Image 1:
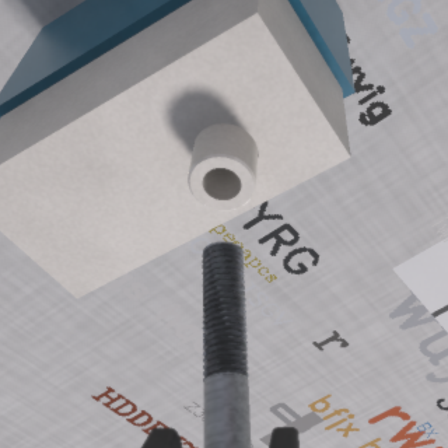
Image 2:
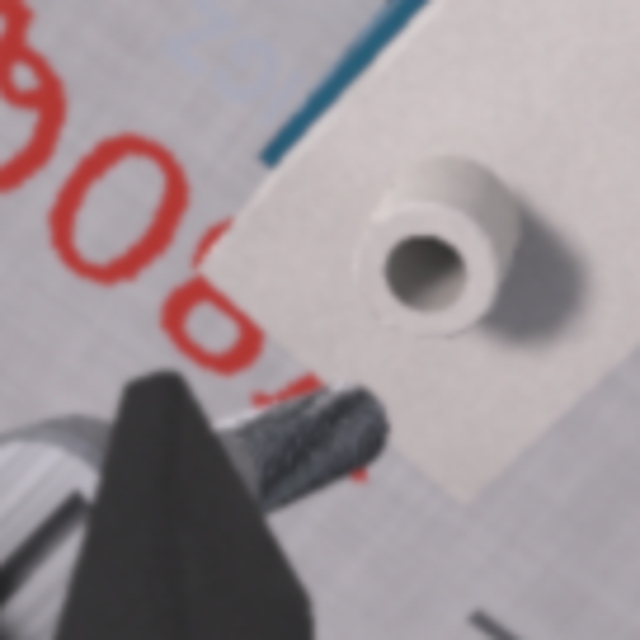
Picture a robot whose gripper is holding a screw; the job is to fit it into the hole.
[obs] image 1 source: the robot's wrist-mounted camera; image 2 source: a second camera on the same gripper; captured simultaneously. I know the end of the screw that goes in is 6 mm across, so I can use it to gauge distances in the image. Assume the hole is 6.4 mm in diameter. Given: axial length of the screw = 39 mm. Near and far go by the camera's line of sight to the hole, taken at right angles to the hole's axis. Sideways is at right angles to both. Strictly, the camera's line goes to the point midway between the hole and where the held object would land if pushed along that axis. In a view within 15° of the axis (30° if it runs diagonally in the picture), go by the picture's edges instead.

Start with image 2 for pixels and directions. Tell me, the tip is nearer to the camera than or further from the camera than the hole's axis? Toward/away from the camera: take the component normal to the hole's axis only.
further

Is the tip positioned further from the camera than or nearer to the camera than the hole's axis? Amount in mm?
further, 2 mm

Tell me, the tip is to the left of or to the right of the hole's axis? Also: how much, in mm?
0 mm

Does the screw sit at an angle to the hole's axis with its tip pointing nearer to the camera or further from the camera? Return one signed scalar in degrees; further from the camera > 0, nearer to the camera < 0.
13

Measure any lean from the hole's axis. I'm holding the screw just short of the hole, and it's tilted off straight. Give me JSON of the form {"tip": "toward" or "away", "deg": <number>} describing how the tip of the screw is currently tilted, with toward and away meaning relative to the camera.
{"tip": "away", "deg": 13}
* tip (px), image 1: (223, 251)
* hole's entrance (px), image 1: (222, 184)
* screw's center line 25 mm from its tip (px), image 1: (227, 415)
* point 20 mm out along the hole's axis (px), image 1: (213, 258)
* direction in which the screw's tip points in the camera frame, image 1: [-0.12, -0.87, 0.47]
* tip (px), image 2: (349, 426)
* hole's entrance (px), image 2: (425, 273)
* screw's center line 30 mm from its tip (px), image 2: (125, 517)
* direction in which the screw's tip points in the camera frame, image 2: [0.31, 0.03, 0.95]
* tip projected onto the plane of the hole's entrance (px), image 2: (412, 297)
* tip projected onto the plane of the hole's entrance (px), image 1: (231, 175)

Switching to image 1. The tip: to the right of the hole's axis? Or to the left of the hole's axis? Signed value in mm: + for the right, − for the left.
1

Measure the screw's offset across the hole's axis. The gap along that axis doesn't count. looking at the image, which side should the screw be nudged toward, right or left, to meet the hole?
left
